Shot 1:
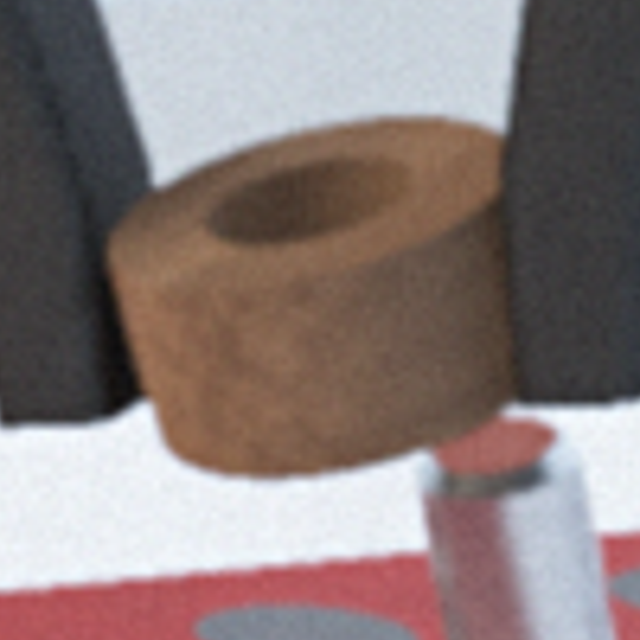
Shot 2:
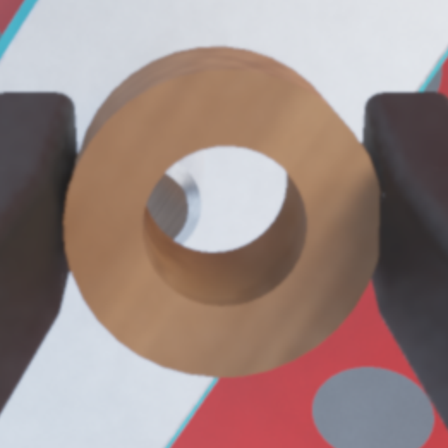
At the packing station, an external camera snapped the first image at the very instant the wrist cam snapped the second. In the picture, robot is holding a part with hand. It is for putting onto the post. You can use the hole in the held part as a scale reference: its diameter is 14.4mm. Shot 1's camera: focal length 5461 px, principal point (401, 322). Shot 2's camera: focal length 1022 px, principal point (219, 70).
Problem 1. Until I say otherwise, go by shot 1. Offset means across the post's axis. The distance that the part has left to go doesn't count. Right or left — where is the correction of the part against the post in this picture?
Right
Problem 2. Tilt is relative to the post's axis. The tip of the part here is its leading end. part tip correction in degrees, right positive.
-4
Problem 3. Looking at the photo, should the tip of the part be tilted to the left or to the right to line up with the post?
To the left.
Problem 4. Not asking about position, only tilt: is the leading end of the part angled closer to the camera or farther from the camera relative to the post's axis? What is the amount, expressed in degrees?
1° closer
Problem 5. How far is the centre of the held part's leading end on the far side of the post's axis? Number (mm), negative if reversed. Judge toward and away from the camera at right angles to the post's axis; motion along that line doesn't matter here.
-2.3
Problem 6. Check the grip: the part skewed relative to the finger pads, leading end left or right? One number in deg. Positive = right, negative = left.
4
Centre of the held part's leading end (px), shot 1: (358, 389)
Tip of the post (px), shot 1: (495, 444)
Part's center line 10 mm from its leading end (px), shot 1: (324, 254)
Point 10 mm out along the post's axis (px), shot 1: (472, 311)
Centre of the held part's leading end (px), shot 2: (214, 182)
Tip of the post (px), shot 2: (147, 209)
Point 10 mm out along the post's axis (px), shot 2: (140, 239)
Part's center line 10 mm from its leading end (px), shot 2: (221, 213)
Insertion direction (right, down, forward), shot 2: [0.00, -0.17, 0.99]
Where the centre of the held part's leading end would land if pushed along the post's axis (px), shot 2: (215, 164)
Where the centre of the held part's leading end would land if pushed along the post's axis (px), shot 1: (375, 480)
